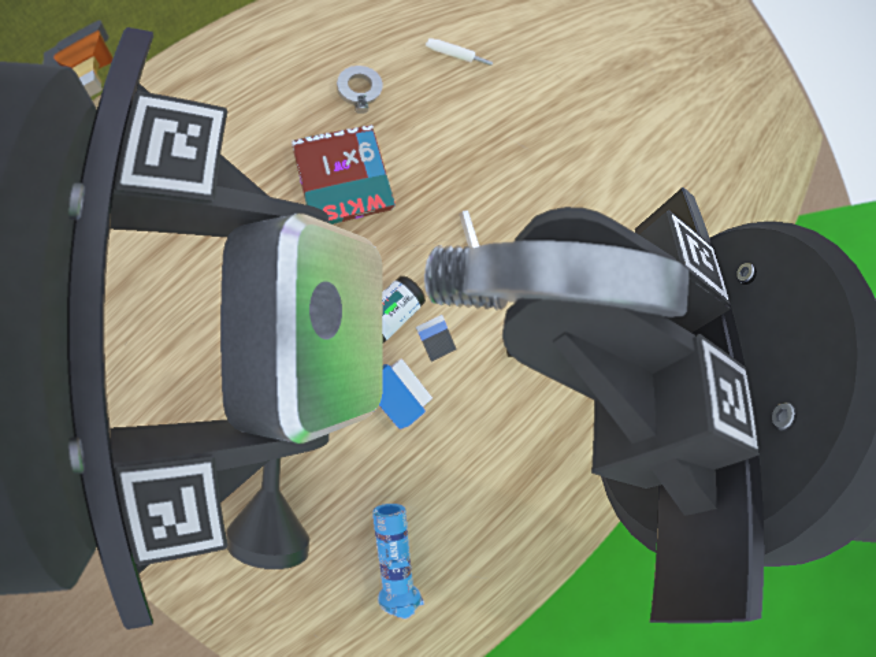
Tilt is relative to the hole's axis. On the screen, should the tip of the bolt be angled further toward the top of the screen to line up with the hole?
No
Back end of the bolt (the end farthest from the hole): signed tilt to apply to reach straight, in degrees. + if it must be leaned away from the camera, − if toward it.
3°
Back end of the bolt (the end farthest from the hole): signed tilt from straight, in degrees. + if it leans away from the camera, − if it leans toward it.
-3°
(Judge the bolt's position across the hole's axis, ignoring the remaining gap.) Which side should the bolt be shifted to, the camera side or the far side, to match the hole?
The camera side, 3.6 mm.
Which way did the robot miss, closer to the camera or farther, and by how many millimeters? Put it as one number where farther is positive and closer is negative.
+3.6 mm
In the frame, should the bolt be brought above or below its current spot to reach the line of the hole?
Below
